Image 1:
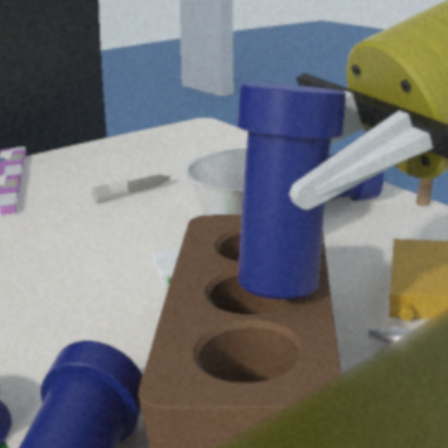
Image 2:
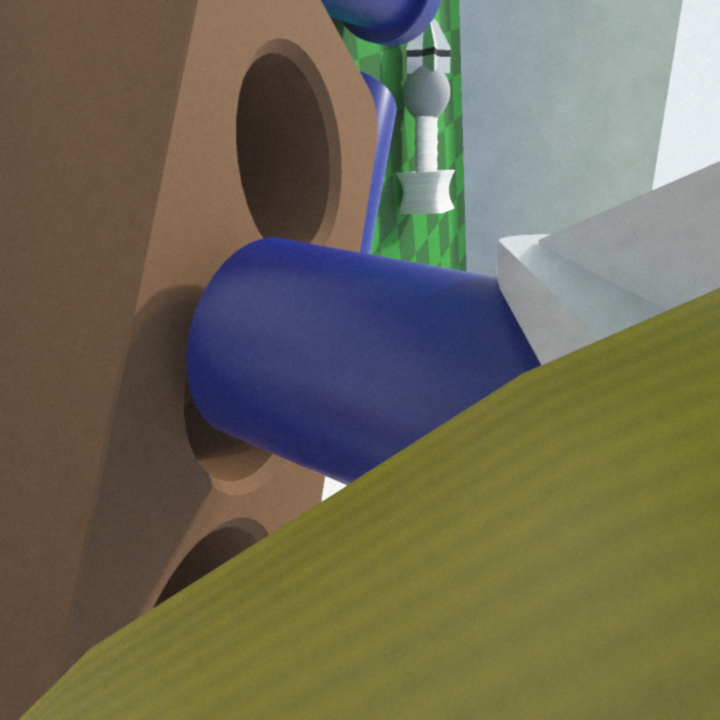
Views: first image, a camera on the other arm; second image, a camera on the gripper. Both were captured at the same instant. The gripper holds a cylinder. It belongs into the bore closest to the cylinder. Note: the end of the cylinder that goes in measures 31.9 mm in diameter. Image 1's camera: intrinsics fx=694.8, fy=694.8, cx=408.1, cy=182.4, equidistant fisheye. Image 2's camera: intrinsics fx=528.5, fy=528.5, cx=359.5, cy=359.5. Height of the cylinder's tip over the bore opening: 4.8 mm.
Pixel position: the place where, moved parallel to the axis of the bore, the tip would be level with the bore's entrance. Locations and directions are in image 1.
x=278, y=297
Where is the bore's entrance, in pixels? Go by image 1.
x=252, y=289
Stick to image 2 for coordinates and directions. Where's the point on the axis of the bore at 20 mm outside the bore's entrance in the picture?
x=360, y=397
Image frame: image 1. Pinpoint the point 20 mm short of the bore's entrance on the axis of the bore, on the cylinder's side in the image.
x=250, y=245
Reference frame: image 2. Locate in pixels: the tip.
x=256, y=336
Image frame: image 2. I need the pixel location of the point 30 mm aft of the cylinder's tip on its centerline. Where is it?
x=424, y=386
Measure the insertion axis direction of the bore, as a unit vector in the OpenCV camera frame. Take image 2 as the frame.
[-0.92, -0.10, 0.38]
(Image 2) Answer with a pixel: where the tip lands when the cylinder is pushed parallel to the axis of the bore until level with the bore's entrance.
x=232, y=333
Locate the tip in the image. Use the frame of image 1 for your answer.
x=278, y=287
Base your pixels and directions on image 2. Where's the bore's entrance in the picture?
x=259, y=384
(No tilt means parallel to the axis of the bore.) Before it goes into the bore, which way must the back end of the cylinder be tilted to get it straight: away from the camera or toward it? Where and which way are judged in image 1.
The back end must be tilted 10° toward the camera.
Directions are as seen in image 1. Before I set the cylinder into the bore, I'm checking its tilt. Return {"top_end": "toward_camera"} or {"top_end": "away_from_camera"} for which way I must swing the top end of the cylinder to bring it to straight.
{"top_end": "toward_camera"}
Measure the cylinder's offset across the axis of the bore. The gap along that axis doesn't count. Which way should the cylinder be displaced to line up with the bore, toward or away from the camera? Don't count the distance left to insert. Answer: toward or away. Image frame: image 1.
away
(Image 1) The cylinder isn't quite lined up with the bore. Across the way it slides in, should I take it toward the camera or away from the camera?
away
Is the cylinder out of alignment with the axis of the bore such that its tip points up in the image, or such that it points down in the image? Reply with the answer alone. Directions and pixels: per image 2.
Up
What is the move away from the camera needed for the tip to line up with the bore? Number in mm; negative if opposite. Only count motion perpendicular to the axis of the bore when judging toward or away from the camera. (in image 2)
10.0
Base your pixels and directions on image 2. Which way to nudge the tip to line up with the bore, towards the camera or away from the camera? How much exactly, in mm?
Away, 10.0 mm
